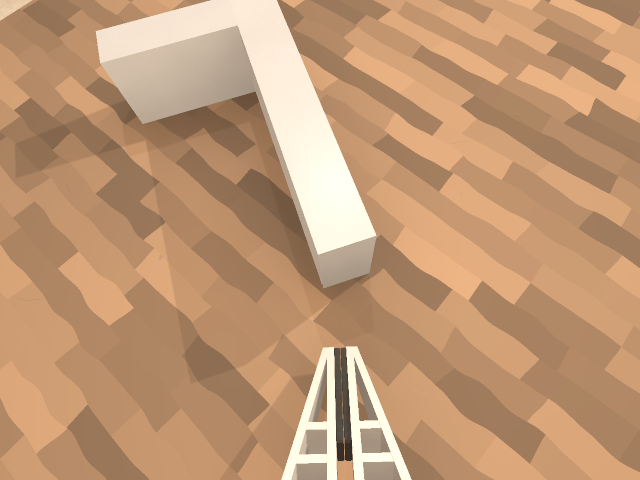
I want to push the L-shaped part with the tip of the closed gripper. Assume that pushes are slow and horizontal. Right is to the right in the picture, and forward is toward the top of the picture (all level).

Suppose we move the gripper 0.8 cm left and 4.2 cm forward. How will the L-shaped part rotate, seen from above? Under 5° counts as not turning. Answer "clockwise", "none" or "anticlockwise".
none

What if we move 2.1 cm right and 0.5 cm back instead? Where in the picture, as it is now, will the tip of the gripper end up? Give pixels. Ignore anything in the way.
(405, 371)

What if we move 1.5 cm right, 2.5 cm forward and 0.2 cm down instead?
(380, 283)
